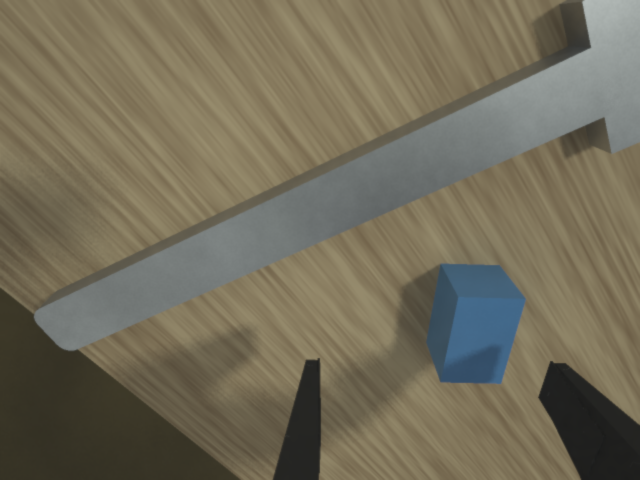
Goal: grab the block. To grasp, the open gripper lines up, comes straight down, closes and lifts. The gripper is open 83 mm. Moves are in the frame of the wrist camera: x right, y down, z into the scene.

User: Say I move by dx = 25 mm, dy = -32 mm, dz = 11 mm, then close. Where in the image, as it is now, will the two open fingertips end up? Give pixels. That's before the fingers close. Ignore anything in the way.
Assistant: (384, 287) and (593, 290)

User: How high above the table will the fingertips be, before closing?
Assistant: 24 mm

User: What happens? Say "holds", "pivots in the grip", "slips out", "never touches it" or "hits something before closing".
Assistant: holds
